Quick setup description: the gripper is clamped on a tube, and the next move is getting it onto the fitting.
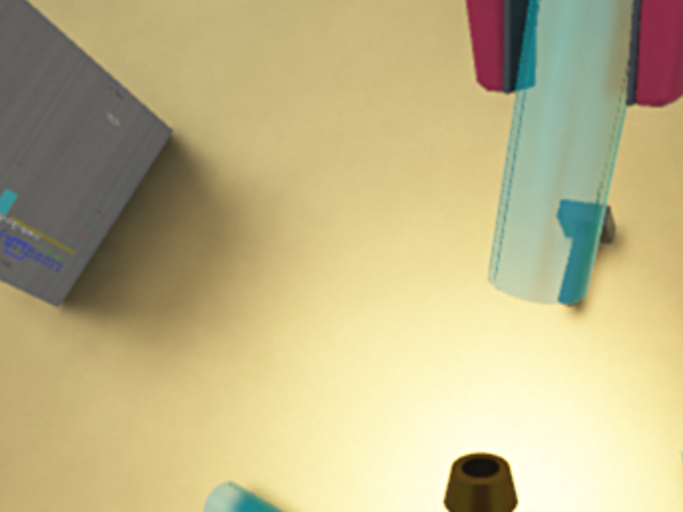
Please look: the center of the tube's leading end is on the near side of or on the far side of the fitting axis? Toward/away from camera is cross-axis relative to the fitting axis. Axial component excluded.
Far side

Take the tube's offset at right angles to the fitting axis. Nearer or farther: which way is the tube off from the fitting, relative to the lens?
Farther

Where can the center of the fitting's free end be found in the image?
(480, 467)

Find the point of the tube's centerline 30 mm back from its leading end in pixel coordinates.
(575, 77)

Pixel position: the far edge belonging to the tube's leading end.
(535, 268)

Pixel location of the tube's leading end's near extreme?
(538, 304)

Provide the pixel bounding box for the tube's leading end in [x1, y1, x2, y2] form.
[487, 267, 586, 305]

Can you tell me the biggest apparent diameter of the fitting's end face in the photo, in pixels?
61 px

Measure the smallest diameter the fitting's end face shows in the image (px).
33 px

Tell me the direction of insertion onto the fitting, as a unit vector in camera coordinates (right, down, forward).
[0.01, 0.87, 0.48]

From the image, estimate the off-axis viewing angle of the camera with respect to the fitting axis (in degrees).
57°

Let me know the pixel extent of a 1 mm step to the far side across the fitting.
3.4

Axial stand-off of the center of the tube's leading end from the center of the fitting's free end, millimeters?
29 mm

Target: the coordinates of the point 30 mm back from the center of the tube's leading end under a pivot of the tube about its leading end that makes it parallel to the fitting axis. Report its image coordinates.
(542, 75)

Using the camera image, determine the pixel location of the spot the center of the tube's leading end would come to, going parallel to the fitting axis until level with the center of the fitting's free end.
(532, 447)
